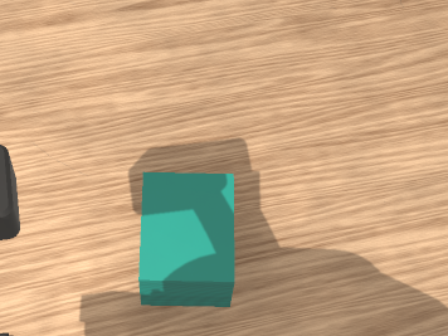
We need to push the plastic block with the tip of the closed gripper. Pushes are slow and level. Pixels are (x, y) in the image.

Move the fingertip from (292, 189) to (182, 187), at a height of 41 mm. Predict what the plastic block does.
It slides, and turns counterclockwise by about 40° (seen from above).
